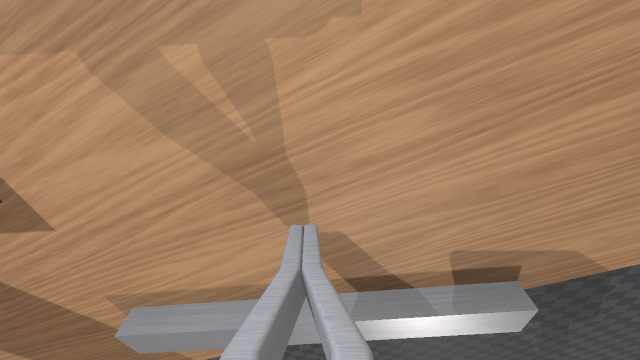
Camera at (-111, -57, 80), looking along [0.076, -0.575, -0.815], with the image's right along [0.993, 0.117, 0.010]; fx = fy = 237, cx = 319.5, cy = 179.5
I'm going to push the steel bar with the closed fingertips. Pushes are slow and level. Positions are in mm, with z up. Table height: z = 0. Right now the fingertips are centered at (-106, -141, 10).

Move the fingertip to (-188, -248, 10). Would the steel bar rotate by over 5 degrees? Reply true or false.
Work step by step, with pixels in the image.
The push goes from (305, 241) to (173, 337).
In the image, it goes mostly left.
The center of mass is at (318, 319).
The push's line passes above the center of mass.
Pushing left, above the center of mass, turns it counterclockwise.
Answer: true
